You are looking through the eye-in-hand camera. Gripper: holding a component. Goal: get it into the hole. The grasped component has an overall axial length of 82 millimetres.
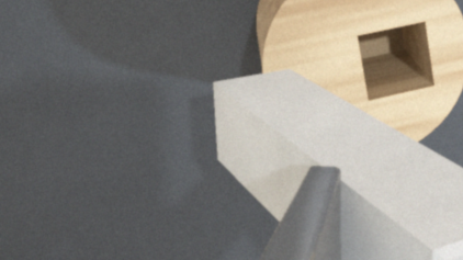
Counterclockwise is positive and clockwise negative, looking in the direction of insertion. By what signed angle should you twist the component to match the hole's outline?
+9°
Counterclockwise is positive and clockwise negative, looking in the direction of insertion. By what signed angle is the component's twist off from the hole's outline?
-9°
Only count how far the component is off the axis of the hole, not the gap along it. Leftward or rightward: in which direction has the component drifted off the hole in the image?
Leftward
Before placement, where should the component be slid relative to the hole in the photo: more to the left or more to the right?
It should be slid more to the right.
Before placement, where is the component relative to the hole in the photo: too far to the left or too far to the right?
It's too far to the left.
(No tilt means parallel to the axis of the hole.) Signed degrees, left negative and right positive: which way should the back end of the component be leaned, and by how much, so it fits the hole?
-19°
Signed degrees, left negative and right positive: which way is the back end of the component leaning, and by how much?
+19°
